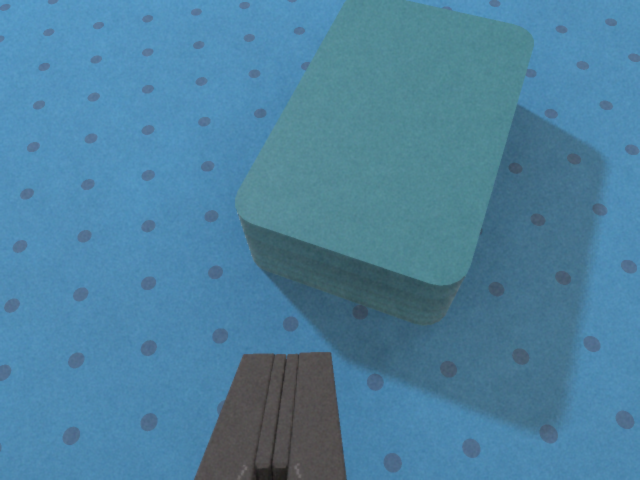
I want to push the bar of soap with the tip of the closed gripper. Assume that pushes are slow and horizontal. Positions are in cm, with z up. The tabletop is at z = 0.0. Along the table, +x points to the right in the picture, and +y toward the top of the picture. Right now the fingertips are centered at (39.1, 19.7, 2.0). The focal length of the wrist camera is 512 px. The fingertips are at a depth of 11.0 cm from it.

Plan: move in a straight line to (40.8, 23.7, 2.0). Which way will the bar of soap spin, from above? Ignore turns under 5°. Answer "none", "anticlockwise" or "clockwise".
none
